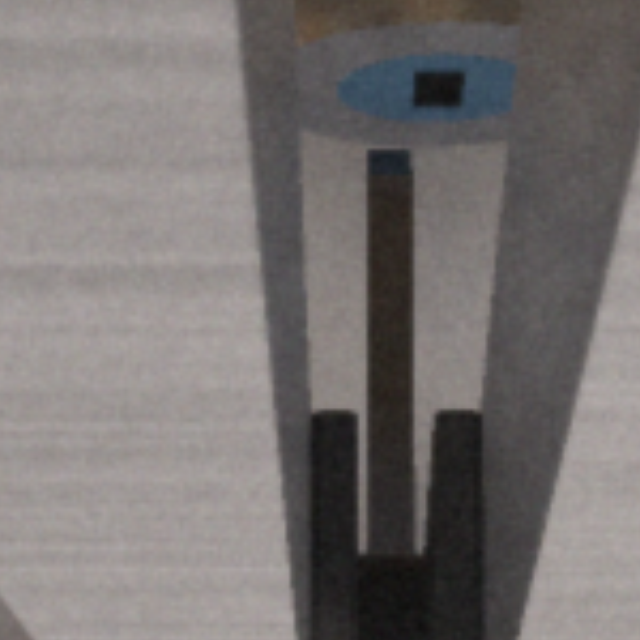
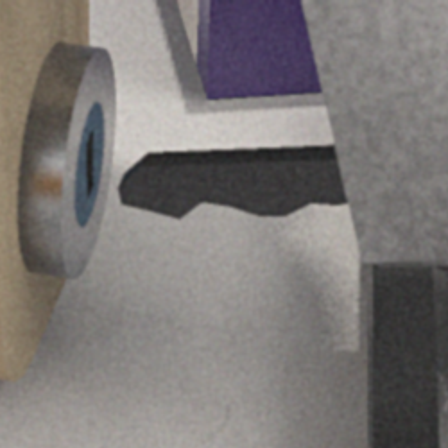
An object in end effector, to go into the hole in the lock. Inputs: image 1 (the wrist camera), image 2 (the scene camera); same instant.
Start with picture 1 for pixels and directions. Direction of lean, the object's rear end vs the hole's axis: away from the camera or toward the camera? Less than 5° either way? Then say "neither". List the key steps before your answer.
If it were straight, the object would be seen about 73° from end-on
It's seen about 61° from end-on
Its rear end leans 73 - 61 = 12° toward the camera, so its tip points away from the camera
So: toward
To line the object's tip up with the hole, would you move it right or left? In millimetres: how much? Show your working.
Tip at (389, 156), hole at (438, 89)
Gap along the axis ≈ 4.1 mm
Pushed straight in, it lands at (388, 90)
Its miss has a component of 50.0 px left
Scale that way ≈ 16.19 px/mm
Offset = 50.0 / 16.19 = 3.1 mm
So: right, 3.1 mm
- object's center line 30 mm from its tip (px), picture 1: (391, 618)
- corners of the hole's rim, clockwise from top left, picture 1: (414, 70), (466, 69), (461, 107), (411, 107)
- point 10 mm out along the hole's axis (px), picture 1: (440, 249)
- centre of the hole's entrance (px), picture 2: (89, 164)
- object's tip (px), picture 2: (122, 188)
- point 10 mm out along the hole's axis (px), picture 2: (186, 178)
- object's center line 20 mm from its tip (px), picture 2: (318, 182)
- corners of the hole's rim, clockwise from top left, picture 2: (93, 126), (93, 185), (86, 202), (85, 143)
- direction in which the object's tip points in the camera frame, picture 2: [-0.96, -0.02, 0.29]
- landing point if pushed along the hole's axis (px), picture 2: (82, 183)
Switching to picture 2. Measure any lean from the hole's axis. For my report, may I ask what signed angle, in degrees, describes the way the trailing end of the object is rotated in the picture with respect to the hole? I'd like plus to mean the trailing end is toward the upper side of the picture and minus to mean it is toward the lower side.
+9°
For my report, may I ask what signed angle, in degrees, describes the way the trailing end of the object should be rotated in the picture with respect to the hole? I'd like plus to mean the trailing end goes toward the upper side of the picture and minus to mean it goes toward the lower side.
-9°
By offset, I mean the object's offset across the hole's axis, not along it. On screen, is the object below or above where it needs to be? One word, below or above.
below
